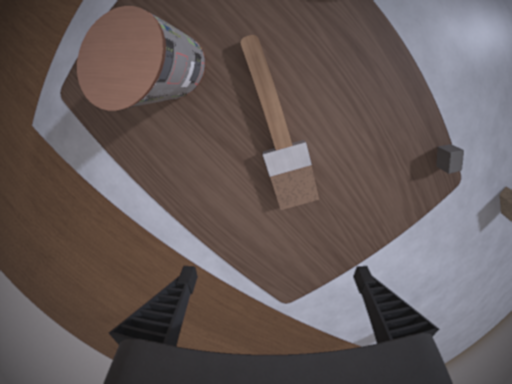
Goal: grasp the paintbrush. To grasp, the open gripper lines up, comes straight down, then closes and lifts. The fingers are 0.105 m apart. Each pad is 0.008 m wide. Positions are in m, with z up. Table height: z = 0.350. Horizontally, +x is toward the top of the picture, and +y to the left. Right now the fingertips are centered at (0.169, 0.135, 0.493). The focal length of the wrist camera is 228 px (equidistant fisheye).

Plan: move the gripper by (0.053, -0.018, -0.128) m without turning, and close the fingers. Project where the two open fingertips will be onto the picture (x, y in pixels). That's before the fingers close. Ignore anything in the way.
(239, 143) and (338, 145)

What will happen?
The fingers miss it, and close on air.

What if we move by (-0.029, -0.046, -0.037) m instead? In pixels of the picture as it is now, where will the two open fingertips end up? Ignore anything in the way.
(265, 267) and (379, 262)

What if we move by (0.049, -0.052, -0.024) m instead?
(278, 190) and (419, 192)

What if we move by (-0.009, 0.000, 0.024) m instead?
(191, 308) and (360, 307)
